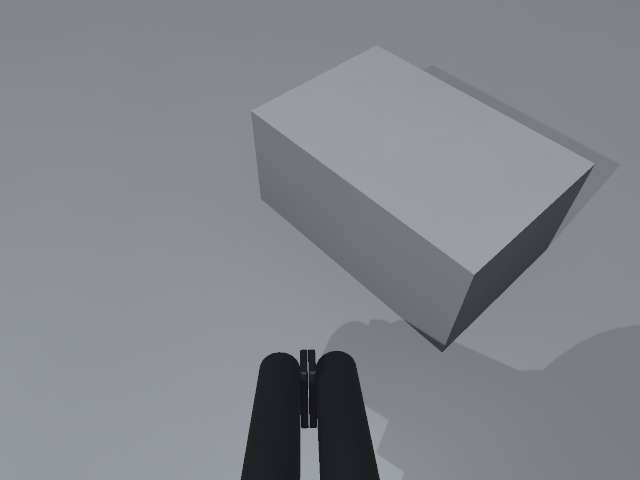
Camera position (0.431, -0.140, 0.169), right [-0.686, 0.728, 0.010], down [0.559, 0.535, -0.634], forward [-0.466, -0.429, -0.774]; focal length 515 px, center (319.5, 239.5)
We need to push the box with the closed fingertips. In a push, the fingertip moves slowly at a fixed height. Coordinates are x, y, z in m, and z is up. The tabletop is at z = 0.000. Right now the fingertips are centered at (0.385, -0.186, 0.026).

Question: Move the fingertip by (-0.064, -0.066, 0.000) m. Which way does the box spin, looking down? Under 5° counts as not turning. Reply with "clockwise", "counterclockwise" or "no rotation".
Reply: clockwise
